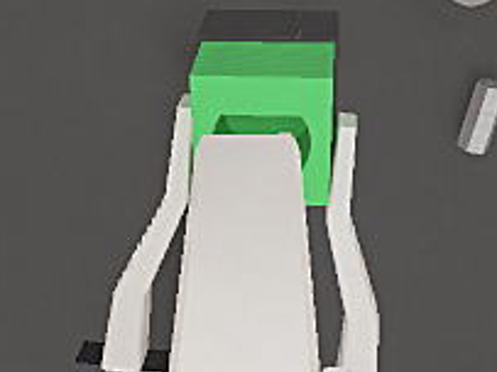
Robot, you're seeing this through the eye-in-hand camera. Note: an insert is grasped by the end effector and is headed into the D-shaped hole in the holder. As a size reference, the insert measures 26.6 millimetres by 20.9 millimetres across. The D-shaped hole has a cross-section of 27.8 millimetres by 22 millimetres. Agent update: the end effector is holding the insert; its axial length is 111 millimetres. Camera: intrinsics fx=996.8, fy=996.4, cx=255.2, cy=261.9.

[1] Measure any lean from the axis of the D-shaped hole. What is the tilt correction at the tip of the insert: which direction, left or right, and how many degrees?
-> Right, 4°
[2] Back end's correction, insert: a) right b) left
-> b
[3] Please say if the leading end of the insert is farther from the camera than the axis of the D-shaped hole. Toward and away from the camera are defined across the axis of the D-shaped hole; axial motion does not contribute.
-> no
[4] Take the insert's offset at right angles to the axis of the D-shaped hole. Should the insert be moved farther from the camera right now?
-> Yes
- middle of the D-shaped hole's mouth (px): (261, 143)
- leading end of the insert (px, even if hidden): (247, 160)
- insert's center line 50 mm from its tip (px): (246, 261)
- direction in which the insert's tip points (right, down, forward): [0.00, -0.51, 0.86]
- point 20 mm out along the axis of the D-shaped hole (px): (256, 175)
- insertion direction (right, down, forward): [0.07, -0.52, 0.85]
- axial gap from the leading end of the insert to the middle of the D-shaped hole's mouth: 27.3 mm
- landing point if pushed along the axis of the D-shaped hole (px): (255, 117)
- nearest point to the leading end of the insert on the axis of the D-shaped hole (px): (254, 187)
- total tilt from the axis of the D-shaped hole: 4°
